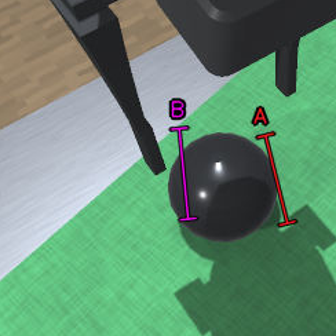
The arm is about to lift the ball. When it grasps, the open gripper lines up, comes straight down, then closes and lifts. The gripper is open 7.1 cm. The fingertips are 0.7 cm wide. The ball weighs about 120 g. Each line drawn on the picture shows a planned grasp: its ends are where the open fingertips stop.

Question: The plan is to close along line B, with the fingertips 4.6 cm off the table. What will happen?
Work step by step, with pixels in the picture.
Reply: Open fingertips: [179, 128] and [188, 219]
Way in: a finger hits the ball at [193, 212].
Answer: A finger hits the ball on the way in.
